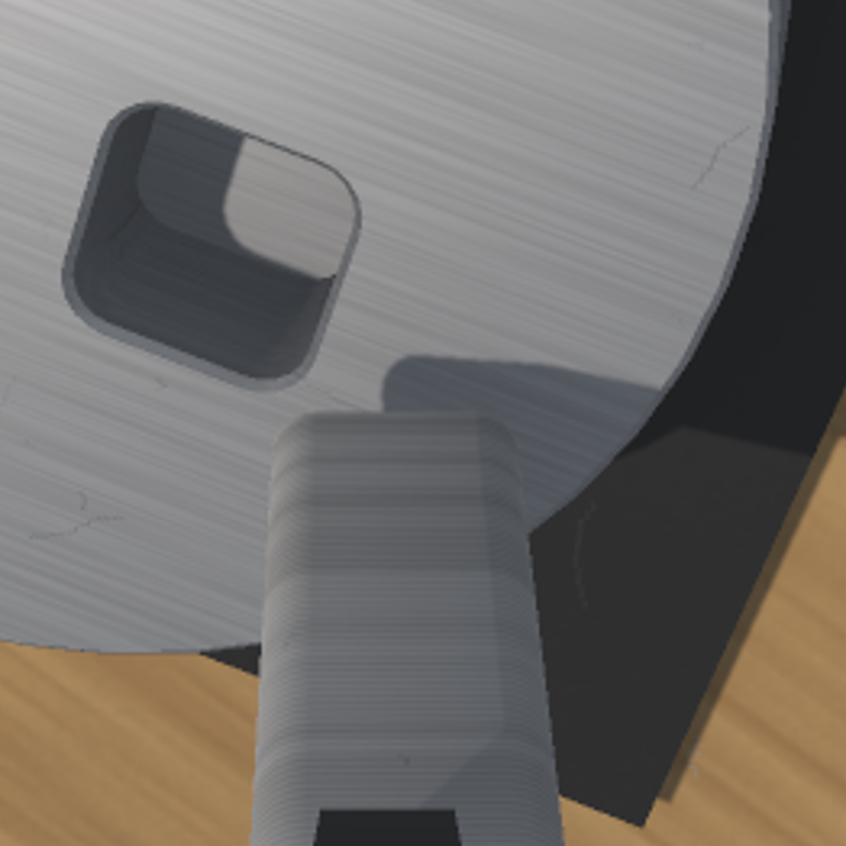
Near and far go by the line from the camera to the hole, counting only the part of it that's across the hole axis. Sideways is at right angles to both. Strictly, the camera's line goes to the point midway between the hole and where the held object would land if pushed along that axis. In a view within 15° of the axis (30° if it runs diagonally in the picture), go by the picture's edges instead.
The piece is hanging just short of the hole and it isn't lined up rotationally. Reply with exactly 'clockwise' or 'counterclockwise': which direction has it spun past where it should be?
counterclockwise

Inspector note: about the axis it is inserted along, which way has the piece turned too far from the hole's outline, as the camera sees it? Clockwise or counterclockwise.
counterclockwise

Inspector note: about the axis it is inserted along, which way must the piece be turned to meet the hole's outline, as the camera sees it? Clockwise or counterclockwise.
clockwise

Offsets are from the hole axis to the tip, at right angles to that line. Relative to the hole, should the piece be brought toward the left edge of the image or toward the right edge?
It should be brought toward the left edge.

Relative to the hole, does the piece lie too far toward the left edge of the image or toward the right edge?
It lies too far toward the right edge.

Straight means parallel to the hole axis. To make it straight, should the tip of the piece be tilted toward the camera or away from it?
The tip should be tilted 5° toward the camera.

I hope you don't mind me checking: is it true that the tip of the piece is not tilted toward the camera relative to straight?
Yes

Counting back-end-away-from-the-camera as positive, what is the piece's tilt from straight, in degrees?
-5 degrees

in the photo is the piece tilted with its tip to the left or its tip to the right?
left

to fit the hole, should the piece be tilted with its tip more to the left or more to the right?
right

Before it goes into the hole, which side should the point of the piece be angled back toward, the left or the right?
It should be angled back toward the right.

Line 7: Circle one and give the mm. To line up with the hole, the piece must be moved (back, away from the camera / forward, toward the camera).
Forward, toward the camera, 5.0 mm
